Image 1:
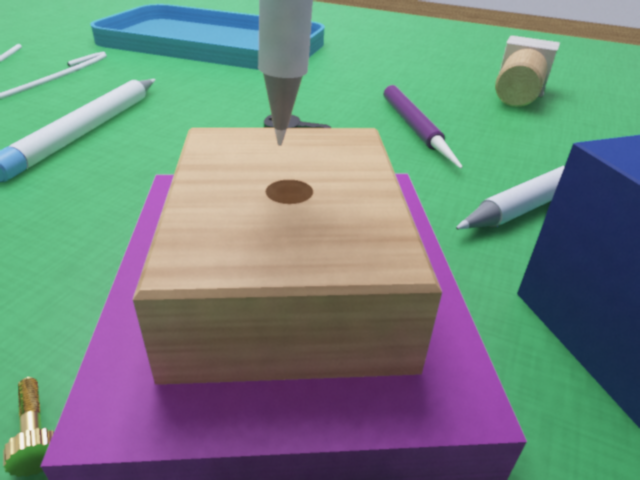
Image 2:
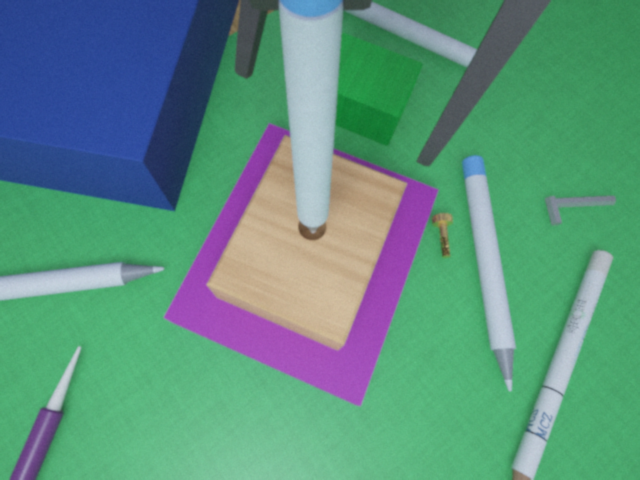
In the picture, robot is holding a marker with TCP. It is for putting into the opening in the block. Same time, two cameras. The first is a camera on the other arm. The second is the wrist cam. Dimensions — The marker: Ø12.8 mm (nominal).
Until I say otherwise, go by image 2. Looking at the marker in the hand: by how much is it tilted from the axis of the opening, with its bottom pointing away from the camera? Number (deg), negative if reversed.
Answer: -1

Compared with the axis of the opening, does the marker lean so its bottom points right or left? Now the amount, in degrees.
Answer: Right, 3 degrees

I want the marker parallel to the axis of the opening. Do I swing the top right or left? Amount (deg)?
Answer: Right, 3 degrees

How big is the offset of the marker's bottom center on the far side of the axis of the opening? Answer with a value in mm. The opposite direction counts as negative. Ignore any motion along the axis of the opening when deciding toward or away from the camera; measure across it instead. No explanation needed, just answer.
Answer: -6.7

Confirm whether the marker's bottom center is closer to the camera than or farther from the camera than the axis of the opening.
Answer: Closer
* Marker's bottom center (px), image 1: (279, 144)
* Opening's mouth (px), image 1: (289, 191)
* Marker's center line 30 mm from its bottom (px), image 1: (284, 34)
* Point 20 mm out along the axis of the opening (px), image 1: (289, 126)
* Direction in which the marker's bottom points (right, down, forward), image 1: [-0.09, 0.80, 0.60]
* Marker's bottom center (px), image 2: (313, 231)
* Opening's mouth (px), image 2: (312, 227)
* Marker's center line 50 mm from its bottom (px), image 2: (312, 178)
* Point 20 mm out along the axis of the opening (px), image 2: (314, 211)
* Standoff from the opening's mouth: 11.6 mm
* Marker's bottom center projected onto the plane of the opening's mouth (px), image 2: (312, 240)
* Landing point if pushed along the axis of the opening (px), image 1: (280, 180)

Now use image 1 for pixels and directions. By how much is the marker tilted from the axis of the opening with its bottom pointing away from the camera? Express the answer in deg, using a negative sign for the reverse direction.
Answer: 1
